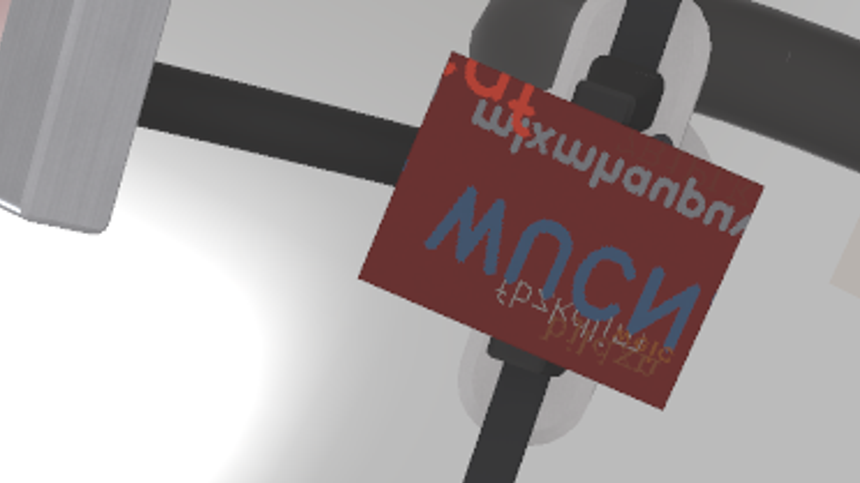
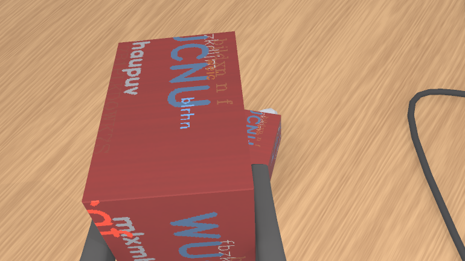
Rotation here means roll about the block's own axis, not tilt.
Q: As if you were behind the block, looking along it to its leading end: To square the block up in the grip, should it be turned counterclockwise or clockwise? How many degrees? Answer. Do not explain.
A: Clockwise, 5°
